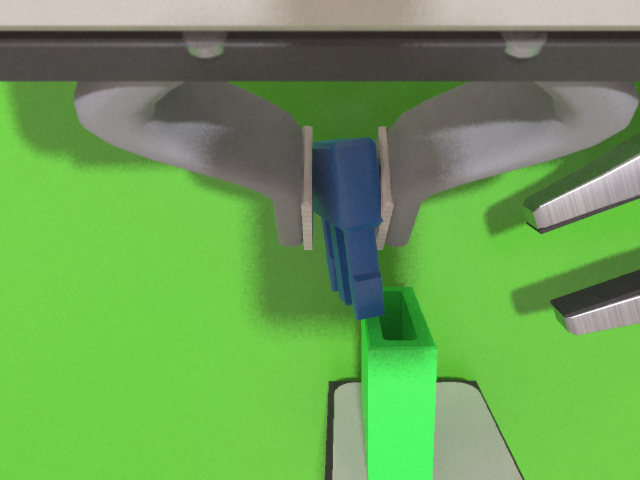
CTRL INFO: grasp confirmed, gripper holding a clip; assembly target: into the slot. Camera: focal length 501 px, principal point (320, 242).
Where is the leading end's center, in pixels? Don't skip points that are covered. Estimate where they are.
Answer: (355, 300)
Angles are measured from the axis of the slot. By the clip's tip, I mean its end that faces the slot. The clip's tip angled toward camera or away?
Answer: toward
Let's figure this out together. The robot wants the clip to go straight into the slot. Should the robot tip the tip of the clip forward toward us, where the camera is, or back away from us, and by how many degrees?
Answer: Back away from us, 1.9 degrees.
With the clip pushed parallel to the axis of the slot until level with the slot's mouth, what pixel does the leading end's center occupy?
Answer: (355, 305)
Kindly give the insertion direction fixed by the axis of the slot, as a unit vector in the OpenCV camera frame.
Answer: [0.03, 0.96, 0.26]
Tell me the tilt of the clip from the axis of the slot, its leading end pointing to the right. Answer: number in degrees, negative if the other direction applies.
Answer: +6.7
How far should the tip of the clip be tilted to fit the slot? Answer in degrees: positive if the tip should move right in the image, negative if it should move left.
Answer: -6.7°
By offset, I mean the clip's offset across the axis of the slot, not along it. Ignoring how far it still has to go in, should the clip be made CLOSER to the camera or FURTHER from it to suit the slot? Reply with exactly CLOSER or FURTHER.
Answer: CLOSER
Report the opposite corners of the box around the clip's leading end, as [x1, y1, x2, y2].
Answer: [330, 284, 385, 320]
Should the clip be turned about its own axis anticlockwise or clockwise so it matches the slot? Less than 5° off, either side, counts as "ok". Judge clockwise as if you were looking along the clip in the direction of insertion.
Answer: clockwise
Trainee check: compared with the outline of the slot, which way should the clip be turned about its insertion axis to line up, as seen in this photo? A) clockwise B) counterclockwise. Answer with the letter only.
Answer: A
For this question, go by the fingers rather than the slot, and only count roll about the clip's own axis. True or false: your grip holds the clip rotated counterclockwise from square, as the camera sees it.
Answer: True
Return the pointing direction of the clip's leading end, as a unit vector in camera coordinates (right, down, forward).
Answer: [0.14, 0.97, 0.22]
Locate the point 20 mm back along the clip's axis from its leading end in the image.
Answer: (343, 209)
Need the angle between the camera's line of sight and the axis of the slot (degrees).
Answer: 66.7
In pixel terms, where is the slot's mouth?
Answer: (393, 312)
